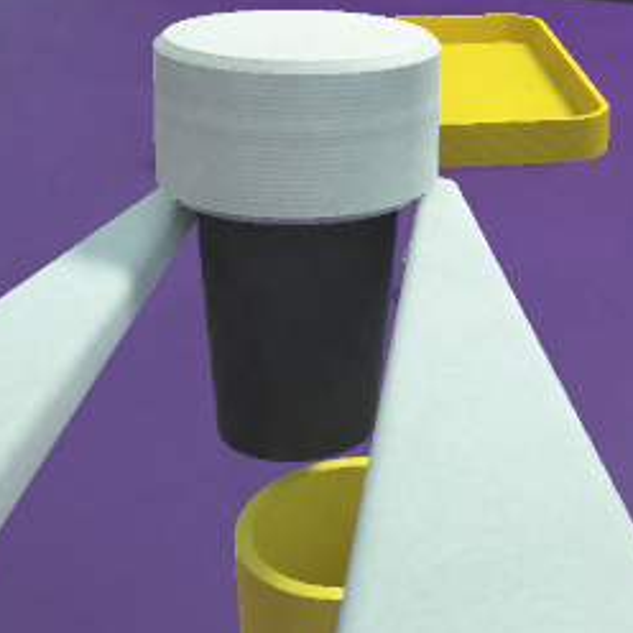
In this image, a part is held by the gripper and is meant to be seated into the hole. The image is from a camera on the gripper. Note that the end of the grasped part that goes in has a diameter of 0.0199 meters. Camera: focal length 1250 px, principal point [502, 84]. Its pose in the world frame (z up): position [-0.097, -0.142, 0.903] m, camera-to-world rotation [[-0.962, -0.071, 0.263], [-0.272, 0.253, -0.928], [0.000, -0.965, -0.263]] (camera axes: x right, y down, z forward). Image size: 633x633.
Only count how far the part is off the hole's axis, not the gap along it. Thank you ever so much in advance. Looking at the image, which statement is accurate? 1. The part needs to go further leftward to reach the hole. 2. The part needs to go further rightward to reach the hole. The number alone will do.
2
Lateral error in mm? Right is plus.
-5 mm
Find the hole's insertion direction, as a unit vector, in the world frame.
[0.00, 0.00, -1.00]
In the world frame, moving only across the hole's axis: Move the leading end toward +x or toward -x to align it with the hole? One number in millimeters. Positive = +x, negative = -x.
-8
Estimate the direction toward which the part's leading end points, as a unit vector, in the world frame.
[0.03, 0.05, -1.00]
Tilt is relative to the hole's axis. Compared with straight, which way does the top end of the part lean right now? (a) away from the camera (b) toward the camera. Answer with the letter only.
a
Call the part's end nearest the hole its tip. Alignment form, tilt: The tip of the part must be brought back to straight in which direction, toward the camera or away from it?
The tip must be brought back 2° away from the camera.
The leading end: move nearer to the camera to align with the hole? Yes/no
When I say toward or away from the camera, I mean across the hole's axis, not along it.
yes
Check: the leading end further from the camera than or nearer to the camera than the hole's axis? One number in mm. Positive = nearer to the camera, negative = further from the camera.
-8
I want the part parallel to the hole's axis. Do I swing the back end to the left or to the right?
left
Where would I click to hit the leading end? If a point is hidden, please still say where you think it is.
[297, 421]
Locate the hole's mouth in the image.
[354, 521]
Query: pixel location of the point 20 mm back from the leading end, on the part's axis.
[298, 243]
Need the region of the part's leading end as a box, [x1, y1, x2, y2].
[217, 385, 375, 461]
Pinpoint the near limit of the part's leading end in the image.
[297, 462]
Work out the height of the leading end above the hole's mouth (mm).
7
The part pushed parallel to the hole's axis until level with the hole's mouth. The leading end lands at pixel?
[300, 482]
